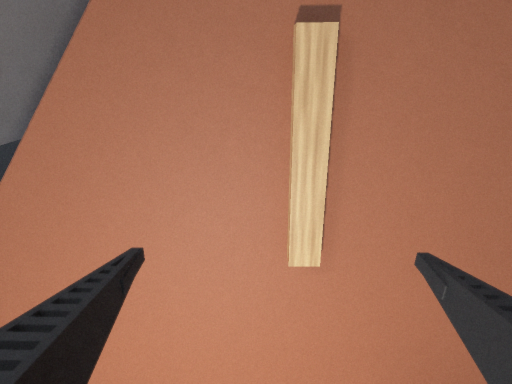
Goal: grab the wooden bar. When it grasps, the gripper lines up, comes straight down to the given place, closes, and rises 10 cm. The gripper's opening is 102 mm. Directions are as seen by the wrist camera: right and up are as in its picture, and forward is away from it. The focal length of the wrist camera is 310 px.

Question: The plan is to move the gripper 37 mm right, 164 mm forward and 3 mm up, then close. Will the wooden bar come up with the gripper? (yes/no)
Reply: yes

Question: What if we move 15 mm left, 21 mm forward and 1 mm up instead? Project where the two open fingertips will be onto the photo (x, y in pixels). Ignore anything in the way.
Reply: (128, 241) and (358, 245)
